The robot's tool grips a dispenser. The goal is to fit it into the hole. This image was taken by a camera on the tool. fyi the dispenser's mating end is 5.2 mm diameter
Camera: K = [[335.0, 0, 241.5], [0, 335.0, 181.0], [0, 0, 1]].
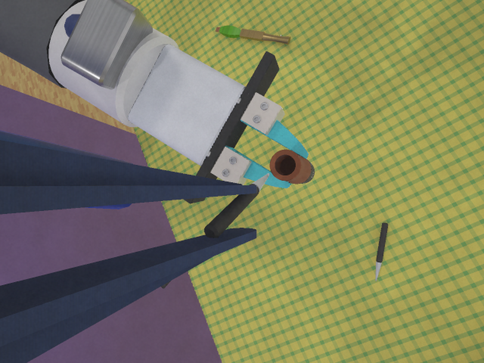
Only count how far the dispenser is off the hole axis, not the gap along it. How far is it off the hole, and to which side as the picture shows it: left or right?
7.8 mm to the left
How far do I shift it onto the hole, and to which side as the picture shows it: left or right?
7.8 mm to the right
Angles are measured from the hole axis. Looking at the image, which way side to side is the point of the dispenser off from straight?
Right
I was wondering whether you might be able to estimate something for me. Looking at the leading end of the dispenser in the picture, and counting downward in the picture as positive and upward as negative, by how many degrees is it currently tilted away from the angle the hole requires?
-22°
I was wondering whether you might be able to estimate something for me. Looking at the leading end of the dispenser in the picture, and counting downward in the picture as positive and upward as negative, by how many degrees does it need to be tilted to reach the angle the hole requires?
+22°
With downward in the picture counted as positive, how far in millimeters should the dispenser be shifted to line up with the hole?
-4.3 mm
